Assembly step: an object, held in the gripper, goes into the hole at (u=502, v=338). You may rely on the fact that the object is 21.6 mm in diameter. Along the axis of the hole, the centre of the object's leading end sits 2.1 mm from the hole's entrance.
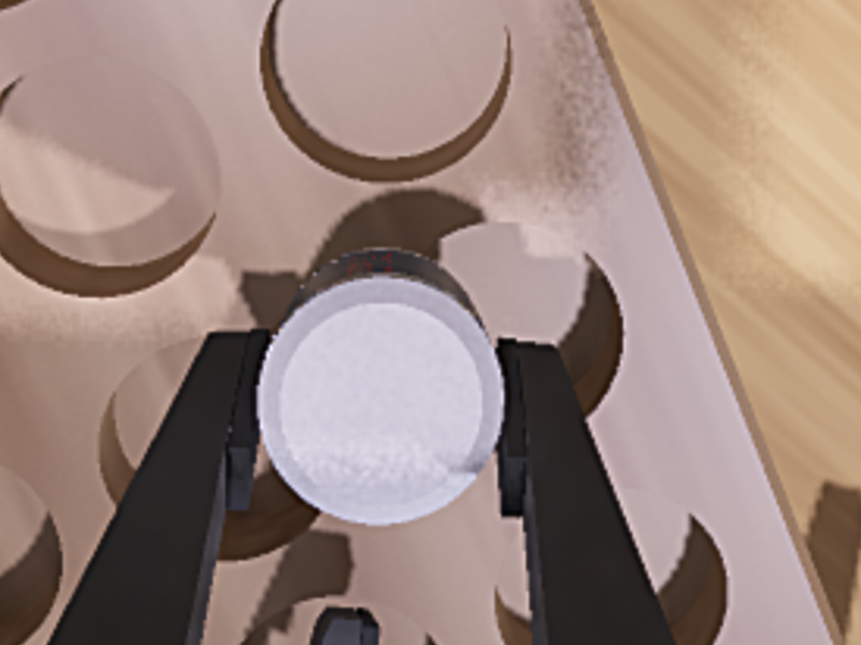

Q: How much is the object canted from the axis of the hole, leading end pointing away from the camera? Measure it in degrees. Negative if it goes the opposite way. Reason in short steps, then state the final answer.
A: If it were straight, the object would be seen about 21° from end-on
It's seen about 8° from end-on
Its rear end leans 21 - 8 = 13° towards the camera, so its leading end points away from the camera
Answer: 13
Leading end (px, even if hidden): [381, 348]
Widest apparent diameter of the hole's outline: 243 px
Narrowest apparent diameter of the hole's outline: 229 px
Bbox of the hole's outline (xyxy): [381, 221, 623, 452]
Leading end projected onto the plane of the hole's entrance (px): [381, 341]
